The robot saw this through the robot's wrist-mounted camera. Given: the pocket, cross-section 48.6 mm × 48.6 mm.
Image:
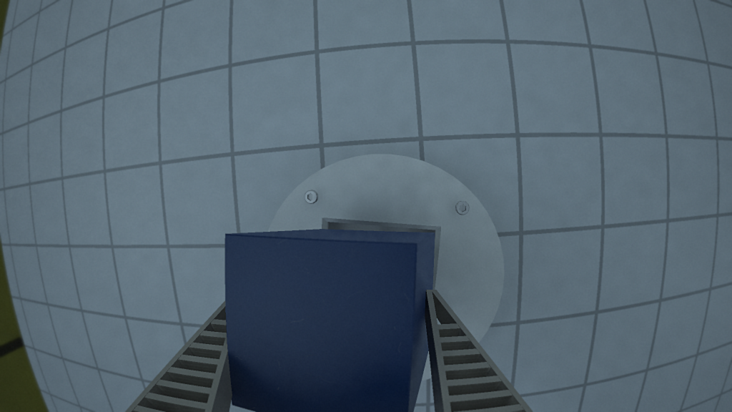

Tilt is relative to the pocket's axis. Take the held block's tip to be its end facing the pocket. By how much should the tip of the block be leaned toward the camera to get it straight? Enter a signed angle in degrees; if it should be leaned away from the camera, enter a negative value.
6°

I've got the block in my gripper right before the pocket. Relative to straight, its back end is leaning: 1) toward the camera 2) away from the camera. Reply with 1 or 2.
1

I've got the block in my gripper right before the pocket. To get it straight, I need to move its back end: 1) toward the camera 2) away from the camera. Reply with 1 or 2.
2

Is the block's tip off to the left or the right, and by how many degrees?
The right, 10°

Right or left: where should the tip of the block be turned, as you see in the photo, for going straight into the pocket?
left

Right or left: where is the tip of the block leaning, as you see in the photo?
right

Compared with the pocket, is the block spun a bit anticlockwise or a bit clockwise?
anticlockwise
